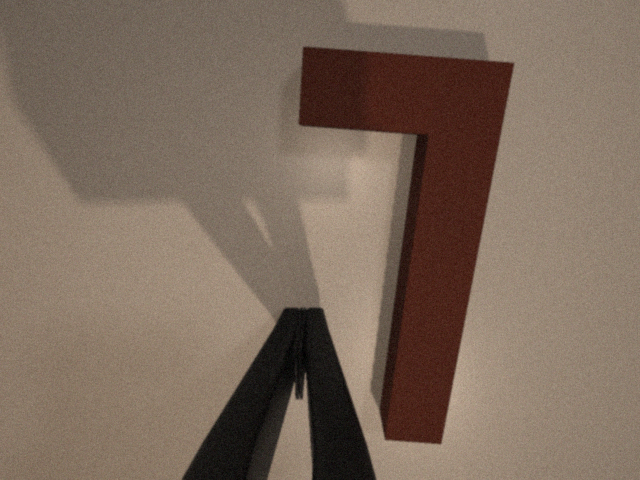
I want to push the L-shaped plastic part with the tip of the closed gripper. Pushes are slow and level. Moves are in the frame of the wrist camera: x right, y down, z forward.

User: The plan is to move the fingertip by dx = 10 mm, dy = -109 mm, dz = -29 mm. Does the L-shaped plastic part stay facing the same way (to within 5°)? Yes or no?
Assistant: No
